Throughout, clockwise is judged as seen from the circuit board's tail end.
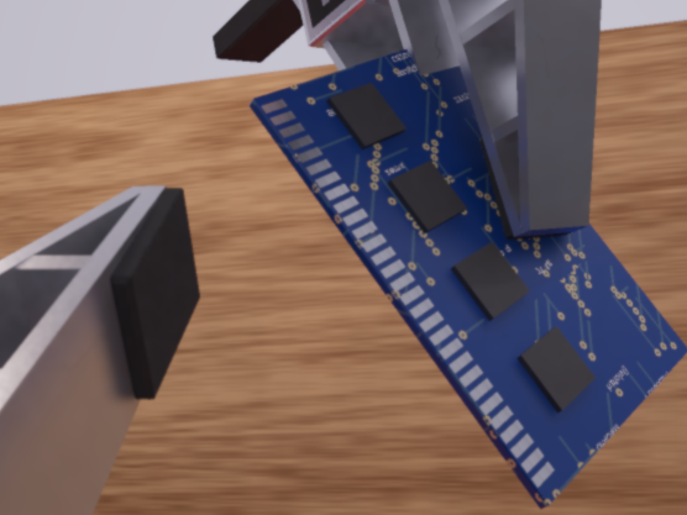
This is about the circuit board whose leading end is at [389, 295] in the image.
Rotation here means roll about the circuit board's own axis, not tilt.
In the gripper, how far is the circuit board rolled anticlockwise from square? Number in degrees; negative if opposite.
-13
